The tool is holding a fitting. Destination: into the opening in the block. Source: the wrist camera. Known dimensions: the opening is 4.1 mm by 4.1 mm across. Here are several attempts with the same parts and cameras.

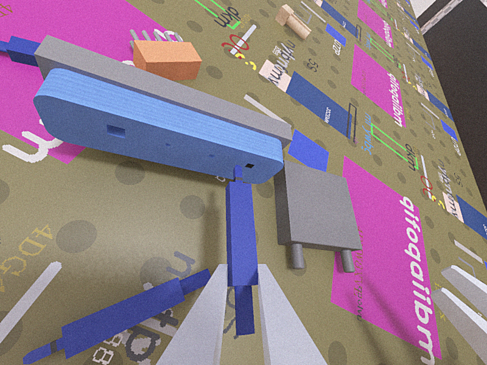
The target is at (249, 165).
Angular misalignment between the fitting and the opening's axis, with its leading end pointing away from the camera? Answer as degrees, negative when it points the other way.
0.1

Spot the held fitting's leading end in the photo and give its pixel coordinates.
(237, 165)

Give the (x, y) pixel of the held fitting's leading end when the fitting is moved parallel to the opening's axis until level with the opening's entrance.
(237, 159)

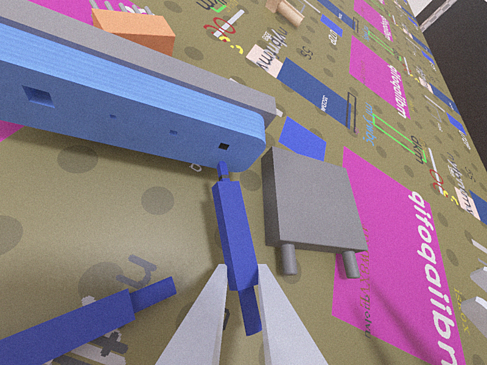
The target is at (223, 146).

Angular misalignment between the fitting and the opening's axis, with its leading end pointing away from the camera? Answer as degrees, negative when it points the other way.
-8.8

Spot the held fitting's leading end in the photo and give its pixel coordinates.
(220, 161)

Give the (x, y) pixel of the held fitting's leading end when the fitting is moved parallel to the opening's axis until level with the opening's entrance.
(220, 159)

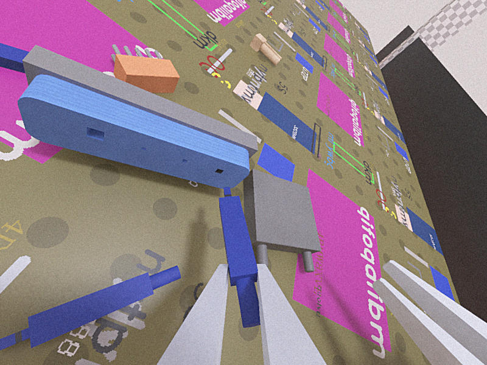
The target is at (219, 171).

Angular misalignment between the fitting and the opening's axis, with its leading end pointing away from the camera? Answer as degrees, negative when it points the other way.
20.0

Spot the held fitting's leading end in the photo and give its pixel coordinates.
(226, 188)

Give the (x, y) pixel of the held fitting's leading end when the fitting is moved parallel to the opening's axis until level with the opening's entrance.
(226, 171)

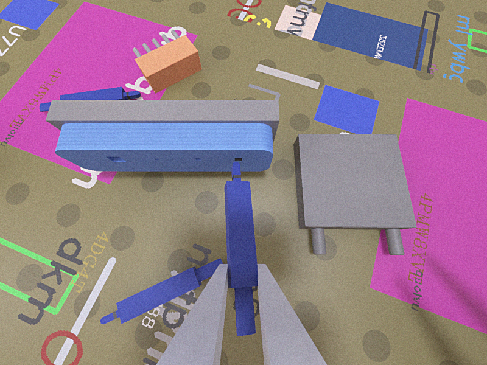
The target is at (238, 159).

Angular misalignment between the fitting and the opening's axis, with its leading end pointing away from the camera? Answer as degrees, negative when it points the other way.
5.7

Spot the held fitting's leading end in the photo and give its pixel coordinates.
(235, 162)

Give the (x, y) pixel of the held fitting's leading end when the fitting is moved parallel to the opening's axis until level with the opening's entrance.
(235, 153)

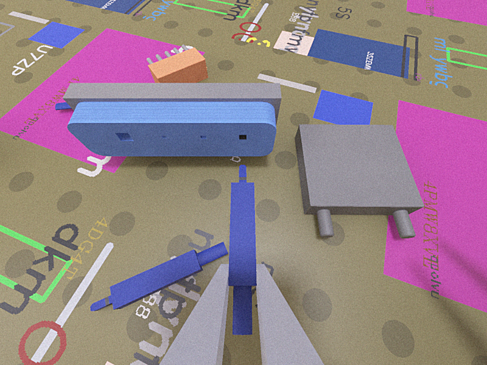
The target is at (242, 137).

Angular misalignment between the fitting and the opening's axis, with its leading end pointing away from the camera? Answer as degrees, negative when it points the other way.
0.0

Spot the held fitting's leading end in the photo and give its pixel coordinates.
(242, 165)

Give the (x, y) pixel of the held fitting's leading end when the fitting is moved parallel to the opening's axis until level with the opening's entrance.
(242, 137)

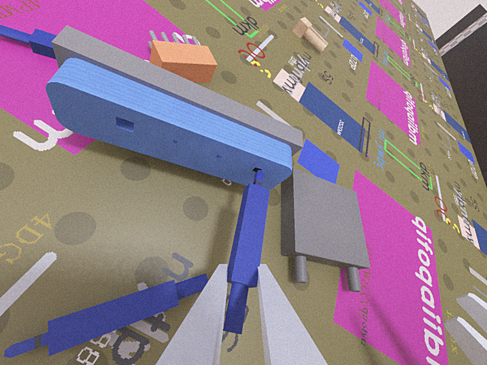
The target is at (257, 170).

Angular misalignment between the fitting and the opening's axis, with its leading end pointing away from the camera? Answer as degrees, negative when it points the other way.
3.1

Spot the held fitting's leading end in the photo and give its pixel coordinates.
(259, 171)

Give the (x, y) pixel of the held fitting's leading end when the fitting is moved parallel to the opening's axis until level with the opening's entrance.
(259, 170)

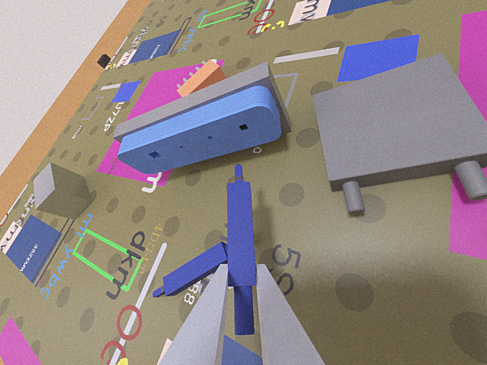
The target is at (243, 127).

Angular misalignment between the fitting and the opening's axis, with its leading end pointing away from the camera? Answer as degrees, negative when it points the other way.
-0.7

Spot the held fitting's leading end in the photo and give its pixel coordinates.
(238, 165)

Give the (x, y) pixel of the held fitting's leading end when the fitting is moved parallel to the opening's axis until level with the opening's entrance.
(238, 128)

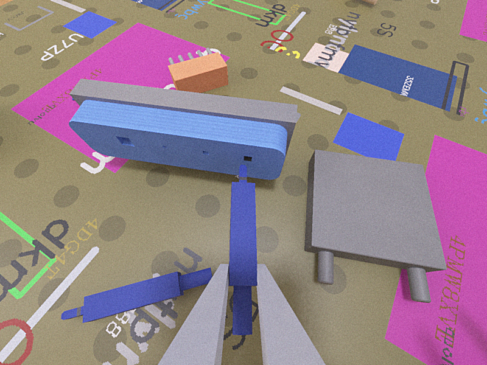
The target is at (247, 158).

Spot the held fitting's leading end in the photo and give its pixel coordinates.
(242, 165)

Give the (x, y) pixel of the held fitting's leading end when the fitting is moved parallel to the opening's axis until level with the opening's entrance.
(243, 162)
